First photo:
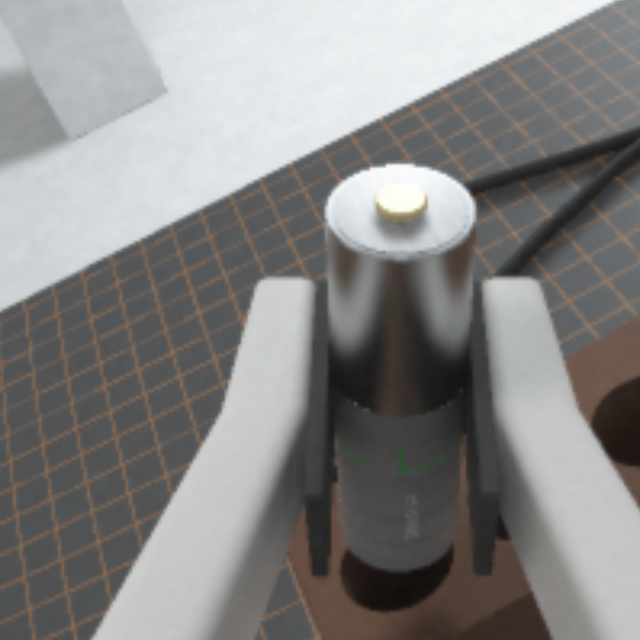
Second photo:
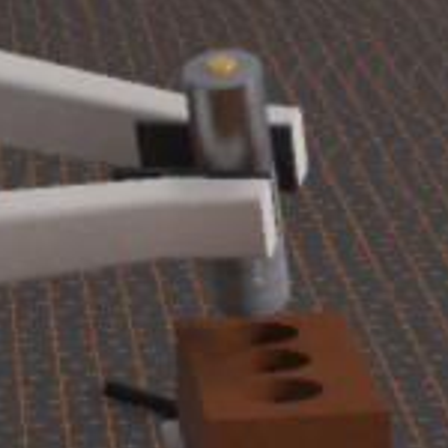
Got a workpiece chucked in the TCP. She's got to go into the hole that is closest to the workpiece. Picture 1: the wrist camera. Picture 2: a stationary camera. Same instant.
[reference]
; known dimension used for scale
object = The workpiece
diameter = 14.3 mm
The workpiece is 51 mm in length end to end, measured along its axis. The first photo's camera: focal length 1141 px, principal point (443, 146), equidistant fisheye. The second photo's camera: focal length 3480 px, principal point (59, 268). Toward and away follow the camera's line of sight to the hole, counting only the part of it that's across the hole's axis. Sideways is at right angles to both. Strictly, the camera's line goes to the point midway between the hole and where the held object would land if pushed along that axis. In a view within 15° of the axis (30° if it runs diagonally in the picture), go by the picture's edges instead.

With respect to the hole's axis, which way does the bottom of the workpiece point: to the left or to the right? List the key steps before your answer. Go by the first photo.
Bottom at (398, 525)
50 mm back along its center line: (400, 208)
If it were straight, that would be at (227, 231)
The difference has a component of 158.8 px to the right
At about 10.59 px/mm, that's 158.8 / 10.59 = 15.0 mm
Its top leans asin(15.0 / 50) = 17° that way, so its bottom points to the left
Answer: left
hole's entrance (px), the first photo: (396, 560)
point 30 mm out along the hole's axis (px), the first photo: (307, 418)
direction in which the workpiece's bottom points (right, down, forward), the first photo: [-0.03, 0.82, 0.58]
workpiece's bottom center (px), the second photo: (252, 298)
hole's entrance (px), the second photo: (257, 333)
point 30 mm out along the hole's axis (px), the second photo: (253, 177)
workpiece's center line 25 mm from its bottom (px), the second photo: (237, 185)
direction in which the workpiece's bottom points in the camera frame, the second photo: [0.14, 0.83, 0.54]
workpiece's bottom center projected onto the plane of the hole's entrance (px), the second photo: (253, 337)
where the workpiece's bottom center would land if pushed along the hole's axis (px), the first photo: (417, 556)

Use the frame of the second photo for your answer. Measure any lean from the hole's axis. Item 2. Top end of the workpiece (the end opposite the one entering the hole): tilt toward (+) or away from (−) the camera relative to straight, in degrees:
19°

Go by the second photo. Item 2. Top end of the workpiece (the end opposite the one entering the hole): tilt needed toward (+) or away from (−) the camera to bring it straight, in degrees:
-19°
